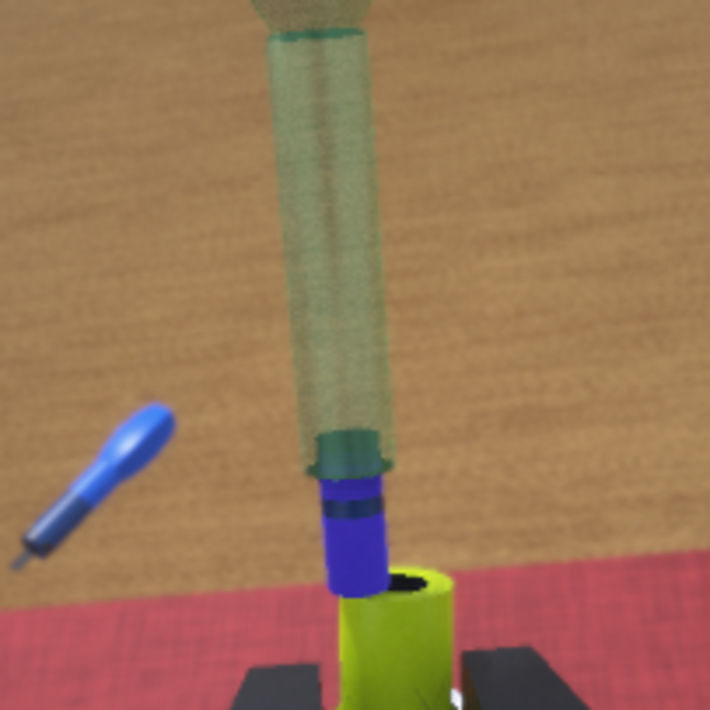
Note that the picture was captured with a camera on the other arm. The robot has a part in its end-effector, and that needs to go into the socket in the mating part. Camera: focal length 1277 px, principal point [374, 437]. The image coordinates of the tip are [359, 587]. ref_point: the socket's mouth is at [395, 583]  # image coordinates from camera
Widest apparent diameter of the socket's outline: 67 px
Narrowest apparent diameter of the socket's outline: 19 px
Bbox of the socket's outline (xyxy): [362, 574, 429, 593]
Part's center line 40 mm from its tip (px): [323, 136]
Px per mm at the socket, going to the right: 10.8
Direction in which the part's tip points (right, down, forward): [0.07, 0.98, 0.21]
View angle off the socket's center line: 73.1°
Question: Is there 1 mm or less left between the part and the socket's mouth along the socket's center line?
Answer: Yes
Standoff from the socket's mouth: 0.3 mm
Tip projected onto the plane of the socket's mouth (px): [359, 591]
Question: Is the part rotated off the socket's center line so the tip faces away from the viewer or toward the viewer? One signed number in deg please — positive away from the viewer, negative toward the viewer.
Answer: 1.7
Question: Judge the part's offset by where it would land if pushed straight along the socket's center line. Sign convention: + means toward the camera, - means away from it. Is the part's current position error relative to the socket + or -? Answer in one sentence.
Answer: The error is +.
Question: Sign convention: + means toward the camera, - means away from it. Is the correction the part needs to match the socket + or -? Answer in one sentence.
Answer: The correction is -.
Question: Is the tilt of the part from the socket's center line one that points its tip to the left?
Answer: No
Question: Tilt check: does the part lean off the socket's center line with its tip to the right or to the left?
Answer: Right
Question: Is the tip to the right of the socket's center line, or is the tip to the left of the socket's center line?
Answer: Left
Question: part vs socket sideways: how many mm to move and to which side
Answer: 3.4 mm, right
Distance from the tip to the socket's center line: 4.1 mm
